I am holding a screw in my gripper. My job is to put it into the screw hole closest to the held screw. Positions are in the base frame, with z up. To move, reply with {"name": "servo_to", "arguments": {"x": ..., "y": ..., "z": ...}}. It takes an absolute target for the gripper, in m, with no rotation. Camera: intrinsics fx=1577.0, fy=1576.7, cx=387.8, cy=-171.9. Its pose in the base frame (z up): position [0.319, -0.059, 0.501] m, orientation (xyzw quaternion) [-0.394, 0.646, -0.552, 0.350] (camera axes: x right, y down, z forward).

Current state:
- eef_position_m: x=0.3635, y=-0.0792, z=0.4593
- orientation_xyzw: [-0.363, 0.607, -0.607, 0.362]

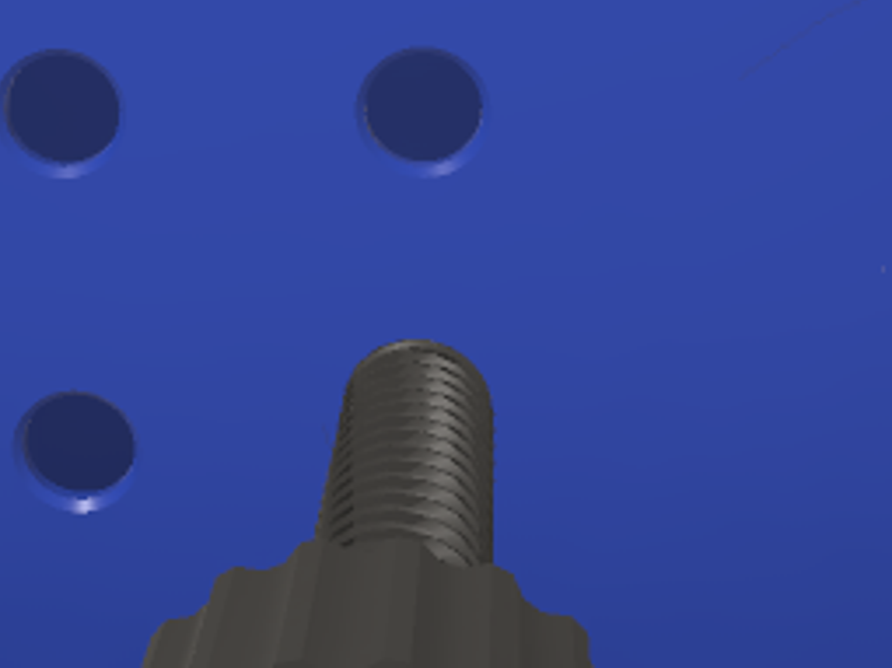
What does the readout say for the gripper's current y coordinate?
-0.0792 m
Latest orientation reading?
[-0.363, 0.607, -0.607, 0.362]
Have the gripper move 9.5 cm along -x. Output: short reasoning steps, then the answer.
Now at x=0.3635, y=-0.0792, z=0.4593
Move by x=-0.0950, y=0.0000, z=0.0000
x: 0.3635 - 0.0950 = 0.2685
y: -0.0792 + 0.0000 = -0.0792
z: 0.4593 + 0.0000 = 0.4593
Answer: {"name": "servo_to", "arguments": {"x": 0.2685, "y": -0.0792, "z": 0.4593}}
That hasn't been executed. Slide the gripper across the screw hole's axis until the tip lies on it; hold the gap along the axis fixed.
{"name": "servo_to", "arguments": {"x": 0.3637, "y": -0.0789, "z": 0.4630}}
